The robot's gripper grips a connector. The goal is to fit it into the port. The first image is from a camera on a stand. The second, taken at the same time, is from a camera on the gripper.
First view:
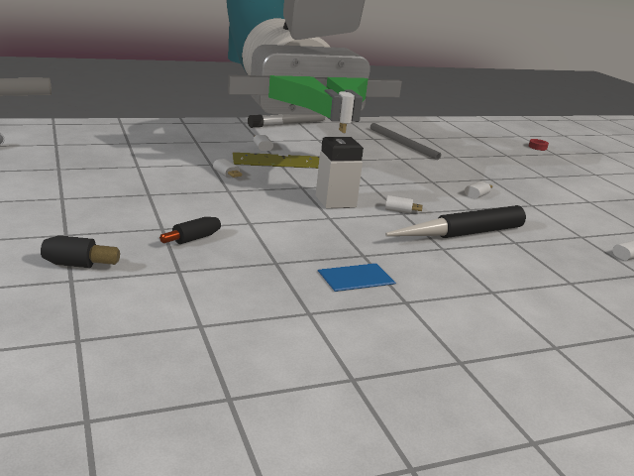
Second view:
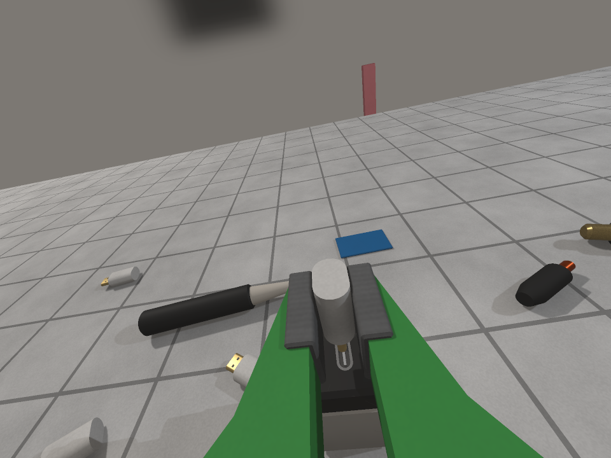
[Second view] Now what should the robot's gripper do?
It's lined up and straight, so push it straight in.
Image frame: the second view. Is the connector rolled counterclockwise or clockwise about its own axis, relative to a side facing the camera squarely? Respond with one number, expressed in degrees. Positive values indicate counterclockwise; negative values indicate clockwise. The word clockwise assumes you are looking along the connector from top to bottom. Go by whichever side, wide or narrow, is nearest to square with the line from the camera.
-2.5
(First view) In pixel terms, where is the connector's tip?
[342, 131]
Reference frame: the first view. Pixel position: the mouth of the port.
[340, 141]
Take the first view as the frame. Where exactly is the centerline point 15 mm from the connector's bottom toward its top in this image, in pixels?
[344, 109]
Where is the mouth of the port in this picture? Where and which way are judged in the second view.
[343, 352]
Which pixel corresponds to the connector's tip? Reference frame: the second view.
[340, 338]
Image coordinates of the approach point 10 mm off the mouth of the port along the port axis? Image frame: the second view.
[340, 333]
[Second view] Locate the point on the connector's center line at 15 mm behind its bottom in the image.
[334, 304]
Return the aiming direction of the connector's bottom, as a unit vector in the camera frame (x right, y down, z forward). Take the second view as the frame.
[0.18, 0.81, 0.55]
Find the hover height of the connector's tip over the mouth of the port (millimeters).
7.0
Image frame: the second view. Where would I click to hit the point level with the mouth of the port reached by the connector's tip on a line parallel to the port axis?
[343, 351]
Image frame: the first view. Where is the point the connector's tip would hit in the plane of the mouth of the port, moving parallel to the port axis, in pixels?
[340, 141]
